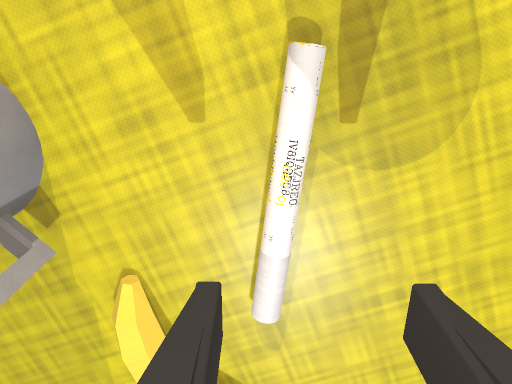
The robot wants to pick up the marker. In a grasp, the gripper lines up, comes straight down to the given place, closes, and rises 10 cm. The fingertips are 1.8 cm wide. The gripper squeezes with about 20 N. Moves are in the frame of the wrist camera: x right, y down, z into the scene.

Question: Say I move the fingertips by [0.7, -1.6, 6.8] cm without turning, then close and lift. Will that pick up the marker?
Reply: No

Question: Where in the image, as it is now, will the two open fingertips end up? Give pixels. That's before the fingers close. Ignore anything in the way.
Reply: [250, 231] and [364, 232]

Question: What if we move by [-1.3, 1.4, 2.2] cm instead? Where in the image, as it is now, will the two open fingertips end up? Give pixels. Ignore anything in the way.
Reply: [192, 329] and [345, 330]

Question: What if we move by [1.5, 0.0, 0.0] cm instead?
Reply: [272, 310] and [456, 311]
